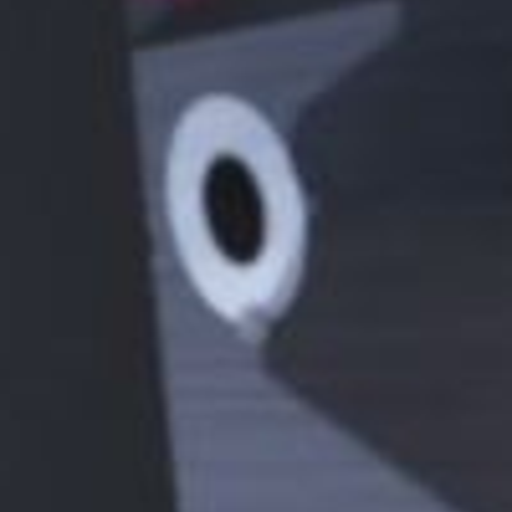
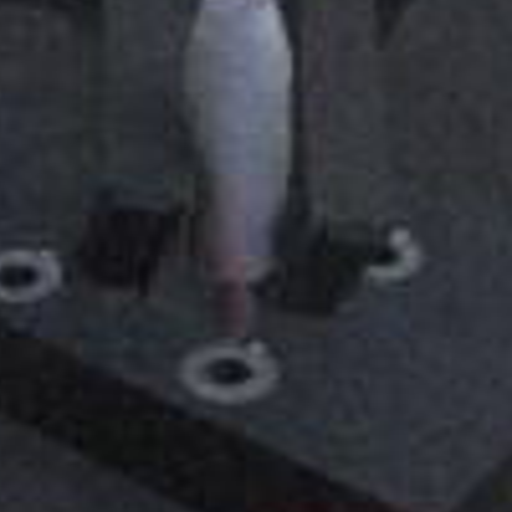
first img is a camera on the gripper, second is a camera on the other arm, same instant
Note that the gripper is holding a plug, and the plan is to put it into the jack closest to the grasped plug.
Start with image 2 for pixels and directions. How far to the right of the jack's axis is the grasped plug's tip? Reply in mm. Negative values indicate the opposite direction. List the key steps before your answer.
Tip at x=234, y=331, jack at x=228, y=372
Gap along the axis ≈ 6.1 mm
Pushed straight in, it lands at x=232, y=371
Its miss has a component of 4.2 px to the right
Scale that way ≈ 8.19 px/mm
Offset = 4.2 / 8.19 = 0.5 mm
Answer: 0.5
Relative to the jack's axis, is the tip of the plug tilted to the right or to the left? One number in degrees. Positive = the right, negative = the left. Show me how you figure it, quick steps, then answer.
Tip at x=234, y=331
30 mm back along its center line: x=237, y=110
If it were straight, that would be at x=242, y=109
The difference has a component of 4.7 px to the left
At about 8.93 px/mm, that's 4.7 / 8.93 = 0.5 mm
Its tail end leans asin(0.5 / 30) = 1° that way, so its tip points to the right
Answer: 1
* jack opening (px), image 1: x=234, y=209
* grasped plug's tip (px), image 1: x=137, y=236
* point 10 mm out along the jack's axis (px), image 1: x=75, y=240
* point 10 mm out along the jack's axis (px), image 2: x=230, y=304
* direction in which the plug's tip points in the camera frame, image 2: [0.04, 0.87, 0.49]
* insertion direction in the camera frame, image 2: [0.02, 0.87, 0.49]
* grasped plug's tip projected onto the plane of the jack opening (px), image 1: x=232, y=217
